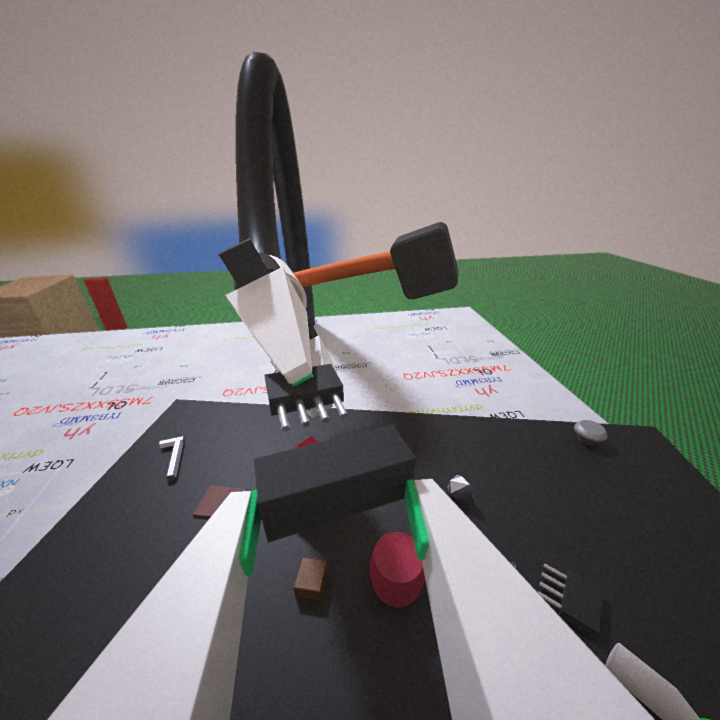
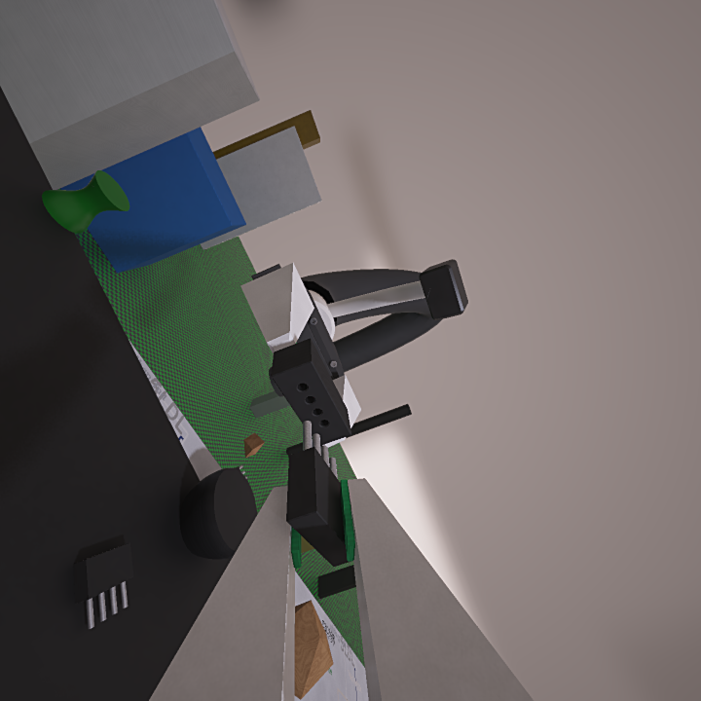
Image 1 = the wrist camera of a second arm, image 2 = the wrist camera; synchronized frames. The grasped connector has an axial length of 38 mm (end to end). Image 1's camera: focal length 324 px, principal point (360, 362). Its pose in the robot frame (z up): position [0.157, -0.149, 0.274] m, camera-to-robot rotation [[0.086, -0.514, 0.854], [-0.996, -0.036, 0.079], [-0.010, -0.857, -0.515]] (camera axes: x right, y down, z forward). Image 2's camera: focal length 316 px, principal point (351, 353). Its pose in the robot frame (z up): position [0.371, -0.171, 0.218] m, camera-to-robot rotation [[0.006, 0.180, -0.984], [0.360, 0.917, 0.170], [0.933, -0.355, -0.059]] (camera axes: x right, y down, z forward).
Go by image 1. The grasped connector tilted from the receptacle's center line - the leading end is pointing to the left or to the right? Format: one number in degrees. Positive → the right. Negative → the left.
0

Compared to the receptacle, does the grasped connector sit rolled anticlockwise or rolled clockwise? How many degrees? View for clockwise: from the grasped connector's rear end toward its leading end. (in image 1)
Anticlockwise, 1°

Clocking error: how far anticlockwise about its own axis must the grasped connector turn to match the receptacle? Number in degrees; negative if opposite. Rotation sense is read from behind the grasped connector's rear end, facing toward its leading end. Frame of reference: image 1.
-1

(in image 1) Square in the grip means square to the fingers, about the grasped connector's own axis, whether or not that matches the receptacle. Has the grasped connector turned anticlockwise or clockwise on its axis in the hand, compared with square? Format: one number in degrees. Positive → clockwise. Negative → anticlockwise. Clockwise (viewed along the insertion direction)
-22

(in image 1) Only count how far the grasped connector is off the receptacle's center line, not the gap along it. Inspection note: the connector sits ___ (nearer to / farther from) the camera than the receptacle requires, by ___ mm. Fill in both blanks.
Nearer to, 2 mm
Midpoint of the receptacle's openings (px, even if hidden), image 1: (332, 457)
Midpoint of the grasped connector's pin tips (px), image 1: (316, 422)
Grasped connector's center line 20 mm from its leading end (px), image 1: (306, 395)
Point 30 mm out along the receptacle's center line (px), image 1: (314, 409)
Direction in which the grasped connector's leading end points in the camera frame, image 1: [0.34, 0.46, -0.82]
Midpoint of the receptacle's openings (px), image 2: (313, 406)
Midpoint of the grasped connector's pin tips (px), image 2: (320, 442)
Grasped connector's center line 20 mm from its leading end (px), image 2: (322, 488)
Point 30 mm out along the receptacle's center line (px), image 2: (316, 463)
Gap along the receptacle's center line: 20 mm
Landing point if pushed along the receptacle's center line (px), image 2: (318, 407)
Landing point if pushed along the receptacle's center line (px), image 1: (328, 455)

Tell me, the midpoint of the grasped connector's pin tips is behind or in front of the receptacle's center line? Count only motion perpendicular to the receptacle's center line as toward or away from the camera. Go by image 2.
Behind

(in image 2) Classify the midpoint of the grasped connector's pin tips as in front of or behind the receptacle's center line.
Behind
